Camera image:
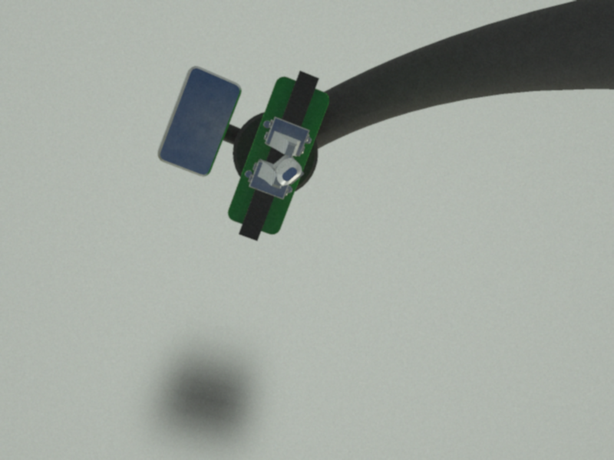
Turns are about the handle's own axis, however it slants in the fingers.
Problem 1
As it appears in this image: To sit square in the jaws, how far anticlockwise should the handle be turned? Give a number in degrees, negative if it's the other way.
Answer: 29
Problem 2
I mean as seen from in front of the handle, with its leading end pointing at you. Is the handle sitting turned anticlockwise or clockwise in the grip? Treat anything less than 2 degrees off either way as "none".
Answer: clockwise
